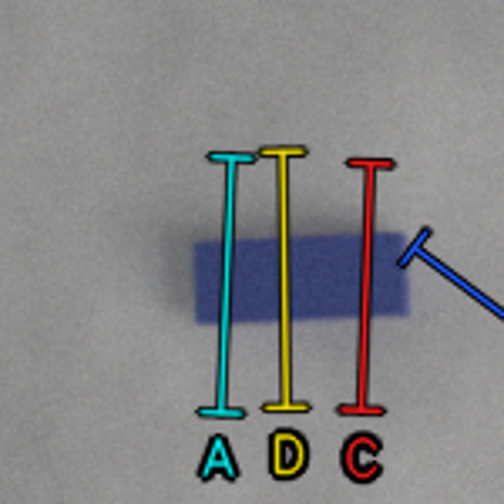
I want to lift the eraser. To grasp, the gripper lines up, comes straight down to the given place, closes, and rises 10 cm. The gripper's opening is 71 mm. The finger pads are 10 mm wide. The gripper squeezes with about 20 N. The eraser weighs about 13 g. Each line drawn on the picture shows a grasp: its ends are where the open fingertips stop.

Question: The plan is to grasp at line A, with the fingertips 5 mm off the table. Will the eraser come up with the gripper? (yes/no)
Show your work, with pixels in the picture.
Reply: Open fingertips: (221, 412) and (231, 157)
Way in: clear.
The fingers overlap it by 8 mm from their tips.
Width at the pads: 23 mm
Once gripped, the pads press on it about 5° from head-on.
Weight: about 13 g
Center of mass: (302, 279), 22 mm horizontally from the middle of where it's gripped
The pads can hold that.
Answer: yes
